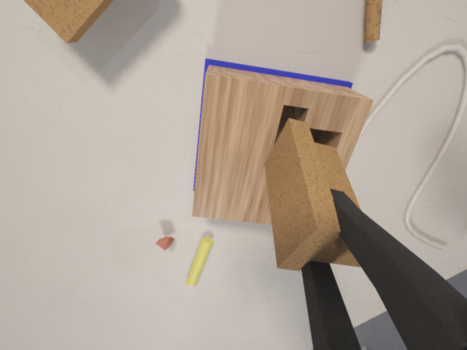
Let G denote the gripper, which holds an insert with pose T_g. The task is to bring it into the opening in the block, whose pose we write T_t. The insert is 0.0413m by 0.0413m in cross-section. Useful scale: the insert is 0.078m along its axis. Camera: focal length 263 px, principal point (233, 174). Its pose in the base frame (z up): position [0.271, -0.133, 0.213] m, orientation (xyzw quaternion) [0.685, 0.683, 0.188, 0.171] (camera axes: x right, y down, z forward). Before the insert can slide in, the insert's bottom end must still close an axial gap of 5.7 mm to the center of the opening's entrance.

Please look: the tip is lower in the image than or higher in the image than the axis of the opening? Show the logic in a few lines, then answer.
Tip at (303, 149), opening at (307, 141)
Gap along the axis ≈ 5.7 mm
Pushed straight in, it lands at (301, 146)
Its miss has a component of 4.7 px down in the image
Scale that way ≈ 1.33 px/mm
Offset = 4.7 / 1.33 = 3.5 mm
Answer: lower

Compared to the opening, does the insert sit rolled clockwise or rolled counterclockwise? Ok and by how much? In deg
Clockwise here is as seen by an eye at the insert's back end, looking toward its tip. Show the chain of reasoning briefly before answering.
Across its tip, its midline runs from (275, 142) to (329, 155)
Matched to the opening, that would run from (274, 145) to (331, 152)
So it's rolled about 8° clockwise
Answer: 8° clockwise

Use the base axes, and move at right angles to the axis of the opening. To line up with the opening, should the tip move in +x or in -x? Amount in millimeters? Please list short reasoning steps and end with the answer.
Move right ≈ 3.7 mm, along [0.00, 1.00, 0.00]
Move down in the image ≈ -3.5 mm, along [1.00, 0.00, 0.00]
x: 3.7 × 0.0 + -3.5 × 1.0 = -3.5 mm
Answer: 3.5 mm -x

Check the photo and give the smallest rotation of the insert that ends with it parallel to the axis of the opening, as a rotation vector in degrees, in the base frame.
[-1, -17, 0]

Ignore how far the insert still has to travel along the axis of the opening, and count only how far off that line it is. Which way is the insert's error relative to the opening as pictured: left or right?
Left

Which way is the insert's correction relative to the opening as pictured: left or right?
Right

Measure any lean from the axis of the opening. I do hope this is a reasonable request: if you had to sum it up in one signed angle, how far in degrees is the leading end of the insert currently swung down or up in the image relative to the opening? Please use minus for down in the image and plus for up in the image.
+17°

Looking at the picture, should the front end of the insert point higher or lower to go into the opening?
lower

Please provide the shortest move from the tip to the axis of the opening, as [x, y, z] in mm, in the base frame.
[-3.5, 3.7, 0.0]

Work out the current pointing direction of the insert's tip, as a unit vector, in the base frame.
[-0.30, 0.02, -0.95]

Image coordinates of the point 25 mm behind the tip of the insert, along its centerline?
(310, 175)

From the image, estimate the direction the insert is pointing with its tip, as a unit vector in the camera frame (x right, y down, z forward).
[-0.01, -0.73, 0.68]

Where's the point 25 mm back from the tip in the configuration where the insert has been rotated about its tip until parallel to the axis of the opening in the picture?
(313, 165)
